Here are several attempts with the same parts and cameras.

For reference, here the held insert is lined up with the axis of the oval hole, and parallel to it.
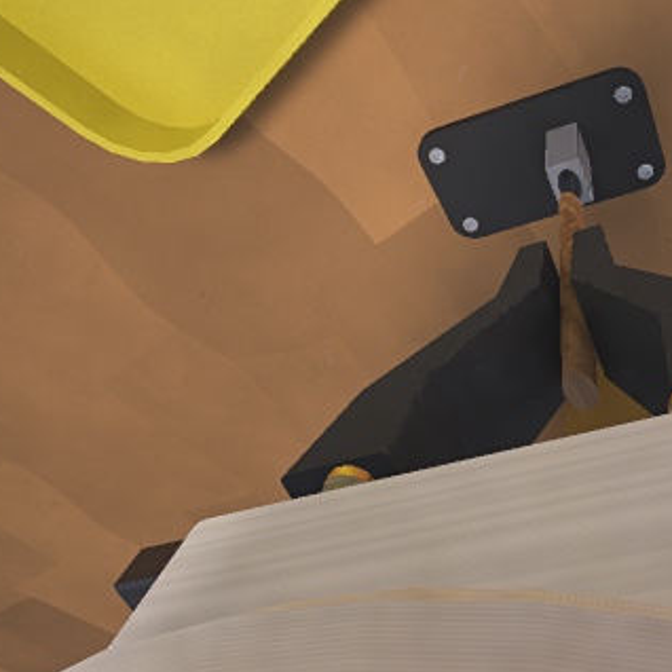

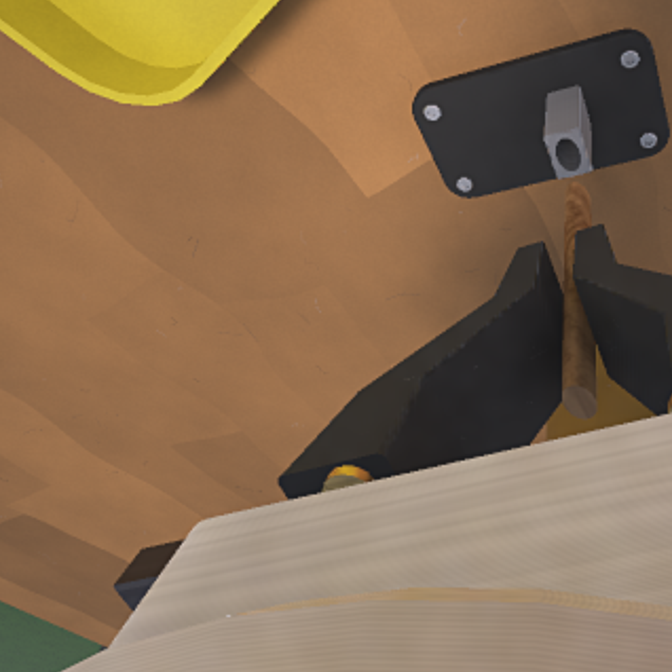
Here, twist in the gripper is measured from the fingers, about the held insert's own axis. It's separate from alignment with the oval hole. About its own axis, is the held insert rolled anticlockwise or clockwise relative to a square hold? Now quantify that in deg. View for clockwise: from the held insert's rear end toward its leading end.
0 deg
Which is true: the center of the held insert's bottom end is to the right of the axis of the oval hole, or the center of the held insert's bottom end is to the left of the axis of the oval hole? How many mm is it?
2 mm right
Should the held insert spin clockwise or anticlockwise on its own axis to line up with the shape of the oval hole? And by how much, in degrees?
3 deg clockwise
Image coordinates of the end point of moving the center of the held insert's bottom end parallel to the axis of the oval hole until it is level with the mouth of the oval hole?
[578, 173]

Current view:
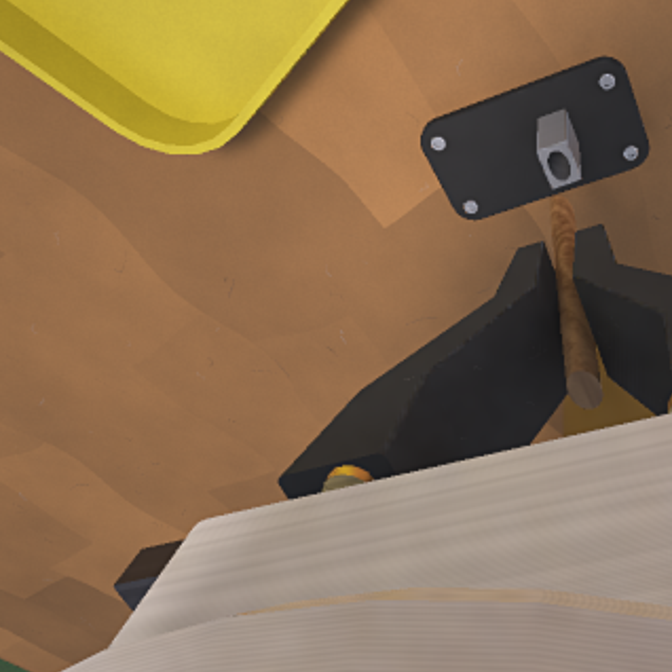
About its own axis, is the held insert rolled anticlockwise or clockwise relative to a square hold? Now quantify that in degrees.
0 deg
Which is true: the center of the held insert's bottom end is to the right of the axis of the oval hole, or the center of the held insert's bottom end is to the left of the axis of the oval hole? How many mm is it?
0 mm
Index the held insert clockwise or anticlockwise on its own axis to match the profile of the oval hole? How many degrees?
2 deg anticlockwise
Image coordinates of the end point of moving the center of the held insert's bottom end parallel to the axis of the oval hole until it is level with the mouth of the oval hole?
[560, 159]
